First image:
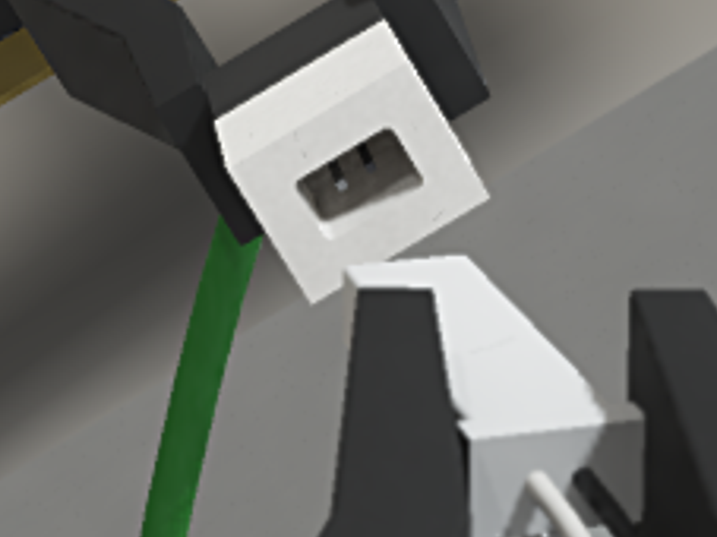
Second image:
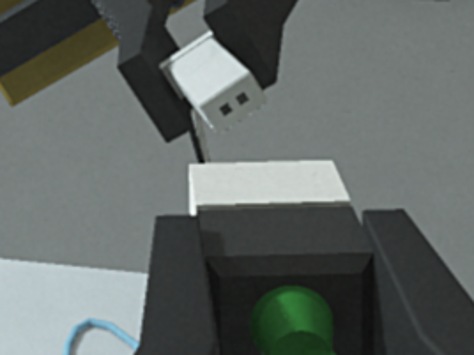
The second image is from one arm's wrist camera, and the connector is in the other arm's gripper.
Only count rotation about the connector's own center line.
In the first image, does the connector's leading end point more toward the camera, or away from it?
away
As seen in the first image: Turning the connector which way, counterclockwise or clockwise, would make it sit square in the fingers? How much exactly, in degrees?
0°
